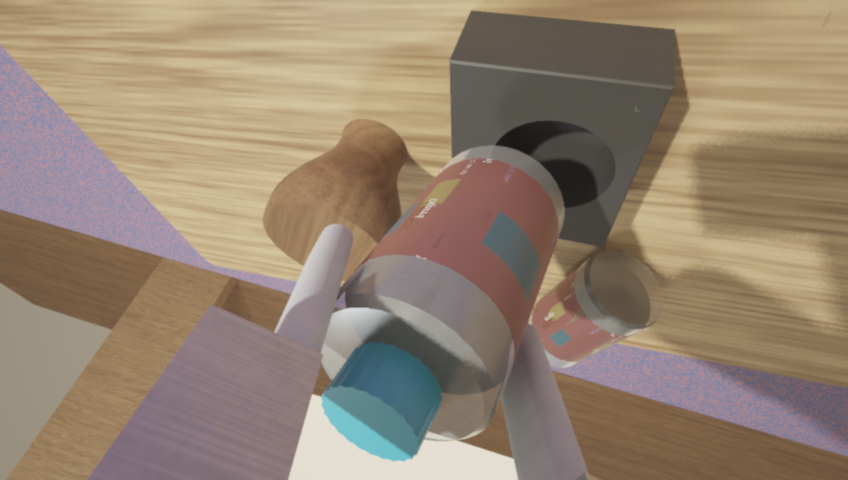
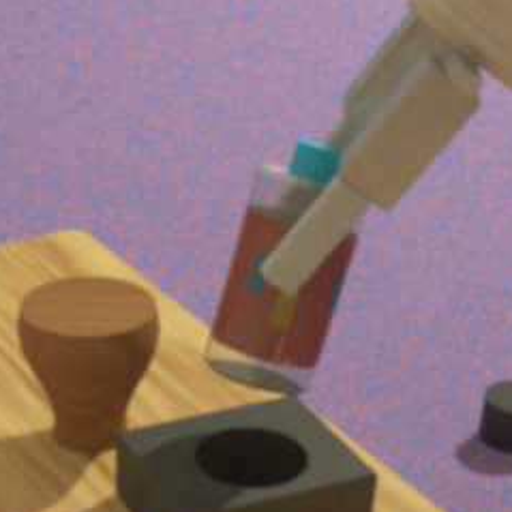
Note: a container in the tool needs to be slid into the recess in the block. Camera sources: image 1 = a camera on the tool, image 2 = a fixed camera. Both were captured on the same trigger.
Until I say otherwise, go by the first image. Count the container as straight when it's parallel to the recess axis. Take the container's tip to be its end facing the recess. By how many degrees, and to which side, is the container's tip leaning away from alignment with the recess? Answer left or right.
7.6 degrees, right

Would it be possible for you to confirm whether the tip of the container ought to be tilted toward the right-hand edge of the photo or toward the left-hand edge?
It ought to be tilted toward the left-hand edge.

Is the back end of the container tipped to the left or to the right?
left

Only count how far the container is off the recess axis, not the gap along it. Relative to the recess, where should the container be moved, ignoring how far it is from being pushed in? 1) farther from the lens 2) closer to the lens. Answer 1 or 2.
1

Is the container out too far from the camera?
No

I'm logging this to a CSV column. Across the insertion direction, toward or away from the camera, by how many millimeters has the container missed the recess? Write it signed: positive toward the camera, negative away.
7

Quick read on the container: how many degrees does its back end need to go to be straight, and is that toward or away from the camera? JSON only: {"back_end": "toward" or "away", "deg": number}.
{"back_end": "away", "deg": 18.6}

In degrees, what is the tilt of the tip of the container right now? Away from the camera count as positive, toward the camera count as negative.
+18.6°

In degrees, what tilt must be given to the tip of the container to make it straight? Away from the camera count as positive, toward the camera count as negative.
-18.6°

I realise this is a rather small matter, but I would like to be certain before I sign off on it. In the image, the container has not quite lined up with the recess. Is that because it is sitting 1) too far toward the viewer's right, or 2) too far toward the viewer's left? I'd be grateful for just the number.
2
